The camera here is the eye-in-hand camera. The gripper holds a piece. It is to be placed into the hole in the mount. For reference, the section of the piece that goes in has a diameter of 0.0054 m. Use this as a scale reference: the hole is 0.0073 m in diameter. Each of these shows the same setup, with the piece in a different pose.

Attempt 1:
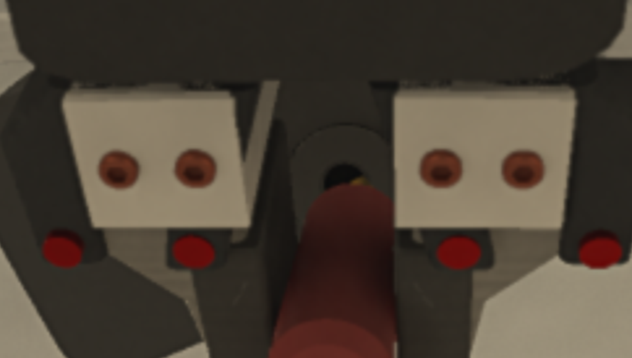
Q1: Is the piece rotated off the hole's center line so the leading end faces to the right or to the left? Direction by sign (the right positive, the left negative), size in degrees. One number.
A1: 6.1

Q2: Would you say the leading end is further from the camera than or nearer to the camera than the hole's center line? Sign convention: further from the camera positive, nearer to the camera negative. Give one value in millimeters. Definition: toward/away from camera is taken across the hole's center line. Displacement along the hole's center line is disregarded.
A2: -4.7
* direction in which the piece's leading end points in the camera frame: [-0.06, -0.45, 0.89]

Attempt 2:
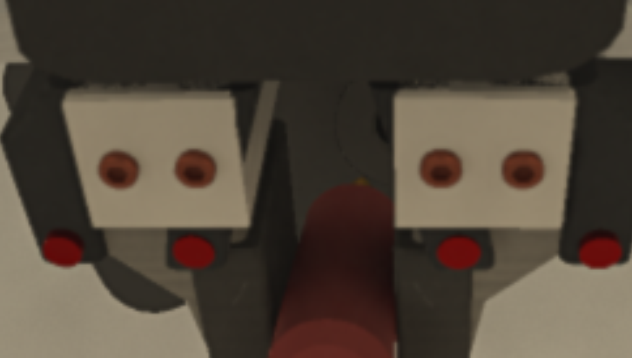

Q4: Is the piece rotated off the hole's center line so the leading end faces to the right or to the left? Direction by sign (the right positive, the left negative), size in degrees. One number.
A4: 0.0

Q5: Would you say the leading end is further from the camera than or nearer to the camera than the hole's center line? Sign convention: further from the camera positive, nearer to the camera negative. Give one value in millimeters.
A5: 6.8
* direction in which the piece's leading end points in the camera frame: [-0.06, -0.45, 0.89]

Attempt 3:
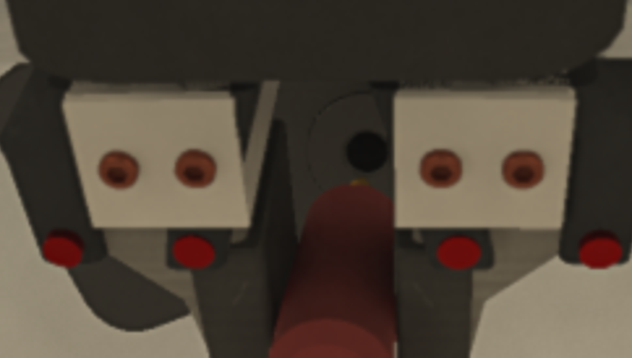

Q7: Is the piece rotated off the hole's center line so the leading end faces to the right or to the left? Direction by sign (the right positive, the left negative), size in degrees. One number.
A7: 0.0

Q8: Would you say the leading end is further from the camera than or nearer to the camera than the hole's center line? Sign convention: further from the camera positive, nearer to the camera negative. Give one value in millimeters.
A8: 0.0
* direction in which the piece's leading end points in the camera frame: [-0.06, -0.45, 0.89]

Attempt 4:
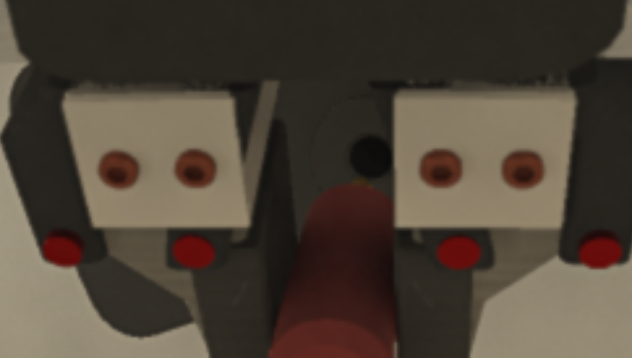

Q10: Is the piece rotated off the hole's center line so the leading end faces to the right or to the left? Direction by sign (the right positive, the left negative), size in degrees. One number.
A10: -7.6

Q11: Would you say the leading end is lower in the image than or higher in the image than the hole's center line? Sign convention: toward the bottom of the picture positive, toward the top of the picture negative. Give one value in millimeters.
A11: 1.5
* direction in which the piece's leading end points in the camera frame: [-0.06, -0.45, 0.89]

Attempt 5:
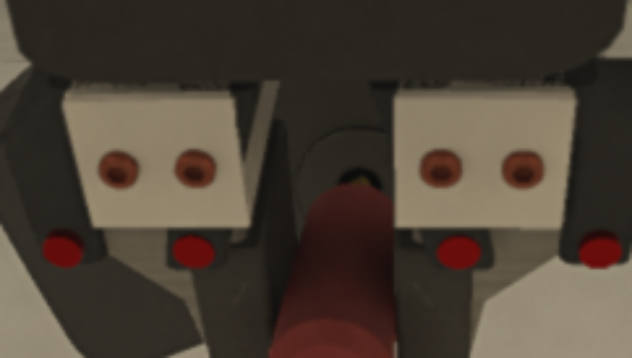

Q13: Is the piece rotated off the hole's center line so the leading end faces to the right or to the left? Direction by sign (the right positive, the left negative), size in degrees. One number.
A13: 1.2

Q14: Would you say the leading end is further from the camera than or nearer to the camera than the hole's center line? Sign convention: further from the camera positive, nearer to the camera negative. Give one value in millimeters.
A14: -3.4
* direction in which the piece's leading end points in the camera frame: [-0.06, -0.45, 0.89]

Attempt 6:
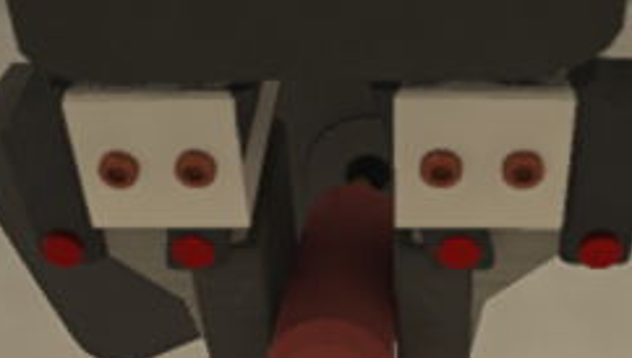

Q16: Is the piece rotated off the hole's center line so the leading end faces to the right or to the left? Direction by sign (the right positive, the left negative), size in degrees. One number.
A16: 6.0

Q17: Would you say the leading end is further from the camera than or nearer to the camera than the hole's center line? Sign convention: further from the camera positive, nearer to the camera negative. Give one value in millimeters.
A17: -2.3
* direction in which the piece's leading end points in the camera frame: [-0.06, -0.45, 0.89]

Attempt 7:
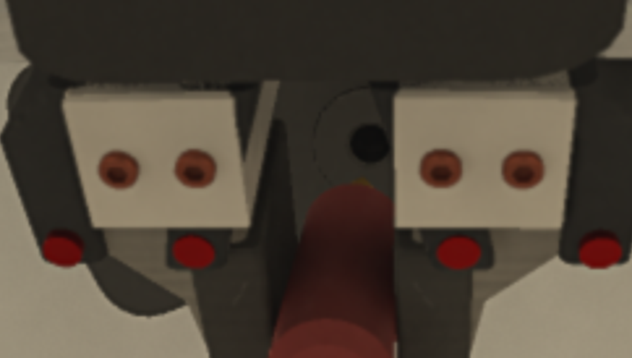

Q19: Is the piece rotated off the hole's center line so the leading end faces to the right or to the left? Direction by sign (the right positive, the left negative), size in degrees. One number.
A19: 0.0

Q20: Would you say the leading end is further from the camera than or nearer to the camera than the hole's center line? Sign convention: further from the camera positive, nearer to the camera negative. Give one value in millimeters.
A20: -1.9
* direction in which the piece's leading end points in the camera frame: [-0.06, -0.45, 0.89]

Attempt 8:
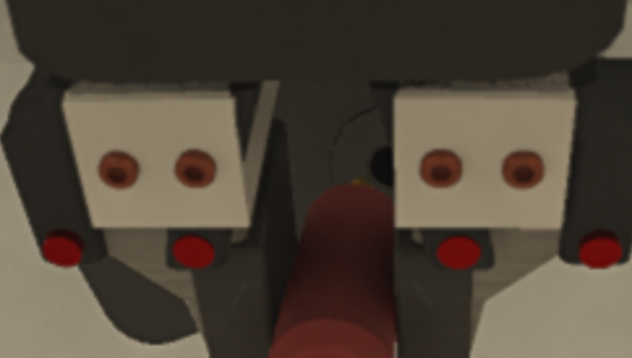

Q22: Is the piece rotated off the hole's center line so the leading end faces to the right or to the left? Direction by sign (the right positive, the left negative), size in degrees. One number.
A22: 0.0

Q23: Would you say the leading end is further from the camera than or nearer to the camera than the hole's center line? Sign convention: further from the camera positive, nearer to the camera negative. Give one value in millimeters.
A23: -1.6
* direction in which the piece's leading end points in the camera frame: [-0.06, -0.45, 0.89]
